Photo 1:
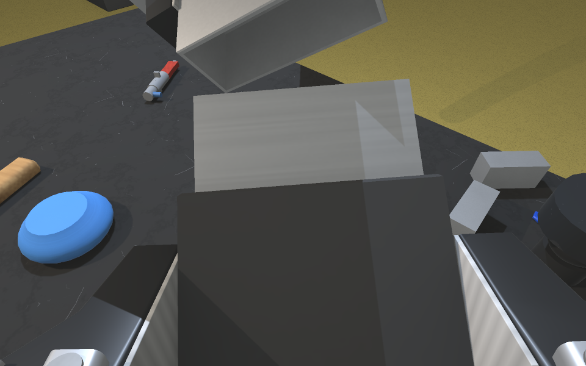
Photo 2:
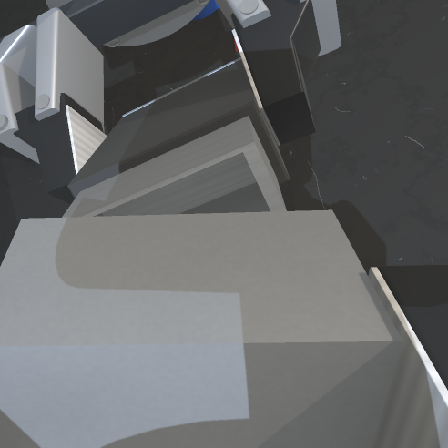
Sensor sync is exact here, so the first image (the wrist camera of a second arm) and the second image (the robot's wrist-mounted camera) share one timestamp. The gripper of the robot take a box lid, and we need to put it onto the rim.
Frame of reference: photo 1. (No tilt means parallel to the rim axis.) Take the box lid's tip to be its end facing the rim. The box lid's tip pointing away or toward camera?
toward
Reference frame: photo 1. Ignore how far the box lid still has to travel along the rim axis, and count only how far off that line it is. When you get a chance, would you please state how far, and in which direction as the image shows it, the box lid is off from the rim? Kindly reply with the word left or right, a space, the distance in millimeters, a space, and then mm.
left 3.5 mm
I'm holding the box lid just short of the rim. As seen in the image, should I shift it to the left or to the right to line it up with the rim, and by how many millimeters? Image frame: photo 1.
To the right, 3.5 mm
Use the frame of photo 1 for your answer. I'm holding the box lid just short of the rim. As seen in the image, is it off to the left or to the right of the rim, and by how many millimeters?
To the left, 3.5 mm
